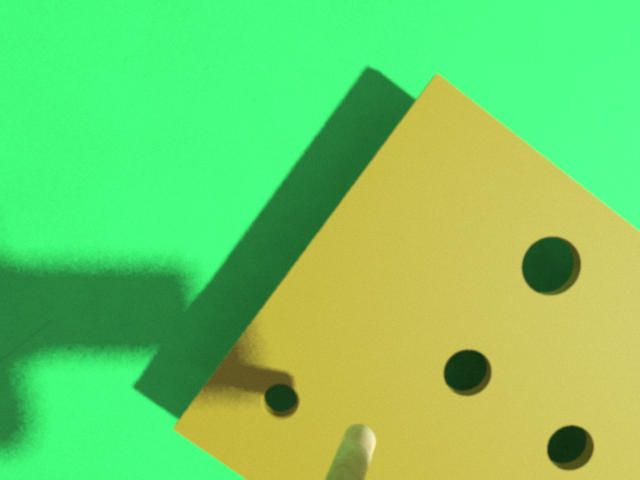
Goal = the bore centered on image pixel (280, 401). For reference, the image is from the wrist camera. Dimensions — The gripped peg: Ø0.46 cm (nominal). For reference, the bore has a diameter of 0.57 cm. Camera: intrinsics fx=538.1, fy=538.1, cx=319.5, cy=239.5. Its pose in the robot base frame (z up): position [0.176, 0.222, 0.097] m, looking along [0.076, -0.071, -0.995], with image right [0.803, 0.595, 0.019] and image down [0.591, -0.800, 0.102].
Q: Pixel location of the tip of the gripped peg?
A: (359, 439)
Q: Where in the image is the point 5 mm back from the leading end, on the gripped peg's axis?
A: (353, 456)
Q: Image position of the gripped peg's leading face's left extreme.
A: (343, 438)
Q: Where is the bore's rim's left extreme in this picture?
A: (262, 401)
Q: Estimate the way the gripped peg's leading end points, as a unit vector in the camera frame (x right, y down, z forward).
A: [0.24, -0.11, 0.97]
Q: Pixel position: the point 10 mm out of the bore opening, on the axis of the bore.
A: (276, 428)
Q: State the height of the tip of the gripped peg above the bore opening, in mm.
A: 12.8 mm
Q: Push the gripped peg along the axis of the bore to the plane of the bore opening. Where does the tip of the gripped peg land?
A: (352, 402)
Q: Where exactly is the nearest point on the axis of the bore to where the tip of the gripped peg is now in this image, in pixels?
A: (275, 437)
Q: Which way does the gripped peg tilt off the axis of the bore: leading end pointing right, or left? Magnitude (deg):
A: right, 15 degrees
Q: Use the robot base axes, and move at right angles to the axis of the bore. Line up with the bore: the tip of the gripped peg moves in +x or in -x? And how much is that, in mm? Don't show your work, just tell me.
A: -x, 9.8 mm
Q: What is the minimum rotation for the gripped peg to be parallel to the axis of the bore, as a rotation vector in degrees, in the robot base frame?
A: [-9, 12, 0]
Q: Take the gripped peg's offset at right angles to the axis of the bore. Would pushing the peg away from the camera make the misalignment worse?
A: Yes
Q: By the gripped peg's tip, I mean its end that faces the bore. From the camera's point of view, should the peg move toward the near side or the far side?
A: Toward the near side.
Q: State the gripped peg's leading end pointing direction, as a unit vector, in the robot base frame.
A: [0.20, 0.16, -0.97]
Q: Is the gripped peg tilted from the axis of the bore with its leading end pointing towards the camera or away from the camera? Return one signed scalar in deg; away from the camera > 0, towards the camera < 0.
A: 0
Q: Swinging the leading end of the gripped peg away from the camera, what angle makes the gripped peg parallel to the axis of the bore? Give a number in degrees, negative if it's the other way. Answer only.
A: 0
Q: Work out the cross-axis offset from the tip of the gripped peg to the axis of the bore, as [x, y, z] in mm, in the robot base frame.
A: [-9.8, -6.8, 0.0]
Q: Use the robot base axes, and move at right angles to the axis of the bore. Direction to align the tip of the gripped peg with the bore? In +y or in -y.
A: -y
